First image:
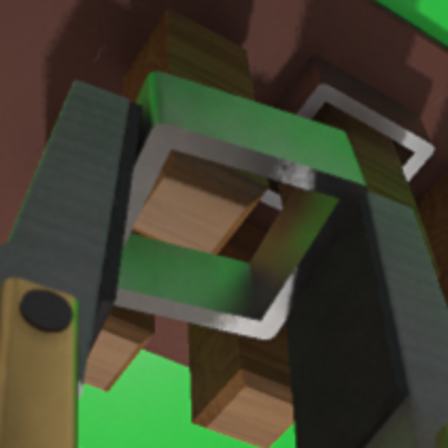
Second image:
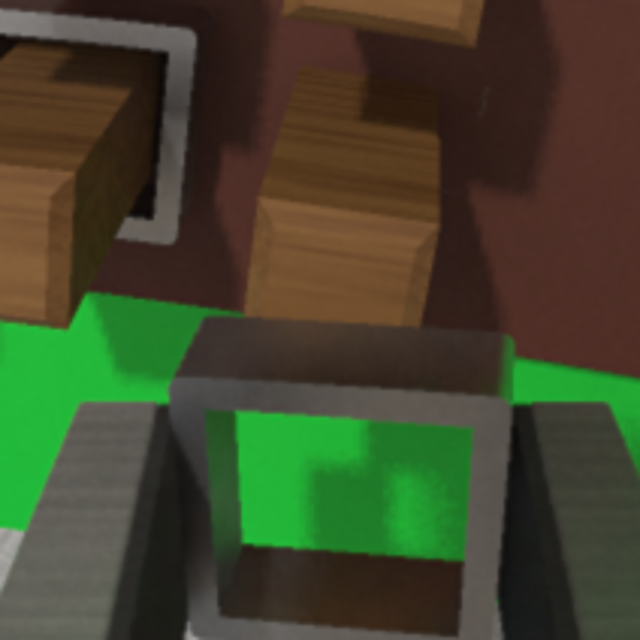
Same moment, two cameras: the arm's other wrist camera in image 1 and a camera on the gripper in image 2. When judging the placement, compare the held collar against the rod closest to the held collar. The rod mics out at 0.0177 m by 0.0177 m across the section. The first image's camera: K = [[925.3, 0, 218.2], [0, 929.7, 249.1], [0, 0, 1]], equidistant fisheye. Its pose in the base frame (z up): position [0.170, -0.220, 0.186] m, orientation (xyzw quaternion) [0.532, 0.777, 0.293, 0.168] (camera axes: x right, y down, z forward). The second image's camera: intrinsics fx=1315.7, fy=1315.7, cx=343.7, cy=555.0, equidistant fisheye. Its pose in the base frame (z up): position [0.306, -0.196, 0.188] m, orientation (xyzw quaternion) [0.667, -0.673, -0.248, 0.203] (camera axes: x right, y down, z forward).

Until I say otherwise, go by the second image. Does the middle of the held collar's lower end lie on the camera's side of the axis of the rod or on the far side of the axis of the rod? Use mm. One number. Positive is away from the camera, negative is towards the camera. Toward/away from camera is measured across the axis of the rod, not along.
11.7
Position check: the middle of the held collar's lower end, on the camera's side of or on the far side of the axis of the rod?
far side
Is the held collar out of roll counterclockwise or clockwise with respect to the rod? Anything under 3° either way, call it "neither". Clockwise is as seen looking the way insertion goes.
counterclockwise
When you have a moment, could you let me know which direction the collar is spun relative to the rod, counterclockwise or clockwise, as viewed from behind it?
Counterclockwise
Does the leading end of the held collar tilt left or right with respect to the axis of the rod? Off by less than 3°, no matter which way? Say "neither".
right
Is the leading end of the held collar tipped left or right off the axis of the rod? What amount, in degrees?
4° right
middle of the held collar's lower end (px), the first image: [210, 185]
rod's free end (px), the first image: [190, 212]
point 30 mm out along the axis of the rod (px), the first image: [197, 352]
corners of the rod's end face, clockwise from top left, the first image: [175, 161], [252, 199], [205, 259], [130, 225]
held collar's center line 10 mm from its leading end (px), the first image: [218, 232]
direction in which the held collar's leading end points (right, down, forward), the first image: [-0.11, -0.66, 0.74]
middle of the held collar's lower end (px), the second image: [354, 456]
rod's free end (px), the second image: [335, 300]
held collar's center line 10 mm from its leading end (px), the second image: [340, 515]
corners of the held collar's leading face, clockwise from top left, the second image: [198, 313], [516, 332], [494, 587], [215, 564]
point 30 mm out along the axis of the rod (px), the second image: [310, 467]
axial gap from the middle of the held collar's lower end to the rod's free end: 9.8 mm
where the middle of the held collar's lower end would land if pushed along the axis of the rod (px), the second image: [359, 405]
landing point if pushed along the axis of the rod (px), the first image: [207, 146]
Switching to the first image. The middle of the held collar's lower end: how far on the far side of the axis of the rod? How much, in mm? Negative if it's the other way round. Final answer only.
-11.9
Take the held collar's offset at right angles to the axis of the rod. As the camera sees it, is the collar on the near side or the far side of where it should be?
the near side
